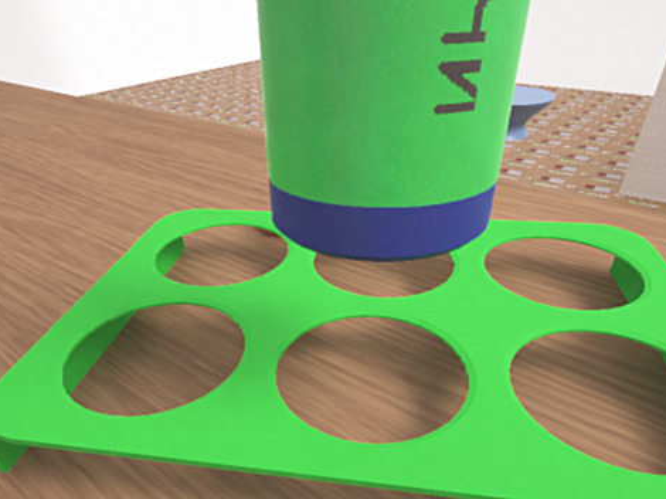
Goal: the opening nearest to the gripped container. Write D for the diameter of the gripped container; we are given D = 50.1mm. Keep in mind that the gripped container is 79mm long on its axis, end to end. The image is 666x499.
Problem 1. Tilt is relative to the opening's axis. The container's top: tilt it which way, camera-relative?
Toward the camera.

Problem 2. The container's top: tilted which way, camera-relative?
Away from the camera.

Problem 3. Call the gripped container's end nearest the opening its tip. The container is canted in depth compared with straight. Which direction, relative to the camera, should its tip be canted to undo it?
Away from the camera

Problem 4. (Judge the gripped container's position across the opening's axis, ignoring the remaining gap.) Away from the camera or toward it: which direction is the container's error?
Toward the camera.

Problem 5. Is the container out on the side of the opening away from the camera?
No
